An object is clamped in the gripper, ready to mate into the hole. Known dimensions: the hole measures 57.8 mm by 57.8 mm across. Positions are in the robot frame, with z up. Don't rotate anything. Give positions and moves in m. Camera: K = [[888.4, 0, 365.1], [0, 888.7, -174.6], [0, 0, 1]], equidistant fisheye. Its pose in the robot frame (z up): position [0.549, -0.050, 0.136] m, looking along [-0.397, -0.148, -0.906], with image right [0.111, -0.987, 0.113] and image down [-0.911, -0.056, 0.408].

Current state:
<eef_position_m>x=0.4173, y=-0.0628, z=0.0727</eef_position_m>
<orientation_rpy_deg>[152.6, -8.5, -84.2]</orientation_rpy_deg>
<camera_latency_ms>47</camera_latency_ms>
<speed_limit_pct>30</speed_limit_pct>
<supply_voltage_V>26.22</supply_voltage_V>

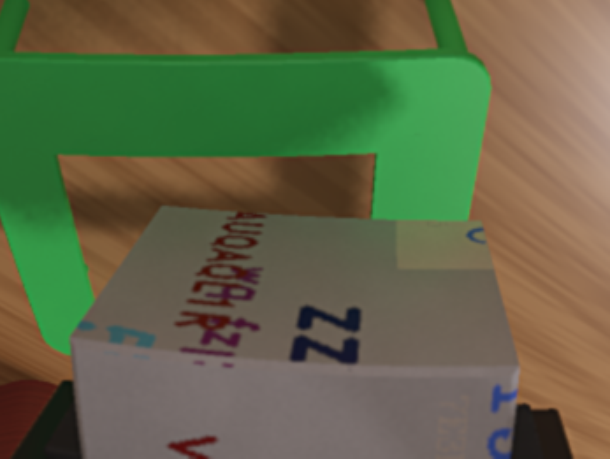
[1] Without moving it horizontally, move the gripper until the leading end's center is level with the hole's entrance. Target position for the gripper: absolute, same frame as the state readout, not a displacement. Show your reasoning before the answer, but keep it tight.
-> Now at x=0.4173, y=-0.0628, z=0.0727
Move by x=0.0000, y=0.0000, z=-0.0231
x: 0.4173 + 0.0000 = 0.4173
y: -0.0628 + 0.0000 = -0.0628
z: 0.0727 - 0.0231 = 0.0496
Answer: x=0.4173, y=-0.0628, z=0.0496

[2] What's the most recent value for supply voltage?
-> 26.22 V

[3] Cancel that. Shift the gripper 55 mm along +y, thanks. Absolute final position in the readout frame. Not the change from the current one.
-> x=0.4173, y=-0.0078, z=0.0727
